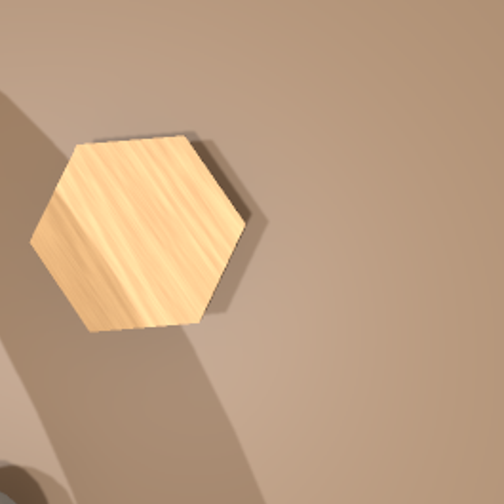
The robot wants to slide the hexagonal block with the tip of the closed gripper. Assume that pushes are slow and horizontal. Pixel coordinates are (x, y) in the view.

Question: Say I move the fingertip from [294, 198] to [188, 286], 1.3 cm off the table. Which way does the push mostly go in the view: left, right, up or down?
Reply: left

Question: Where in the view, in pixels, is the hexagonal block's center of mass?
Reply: [143, 232]

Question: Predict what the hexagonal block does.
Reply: It slides, and turns clockwise by about 30° (seen from above).
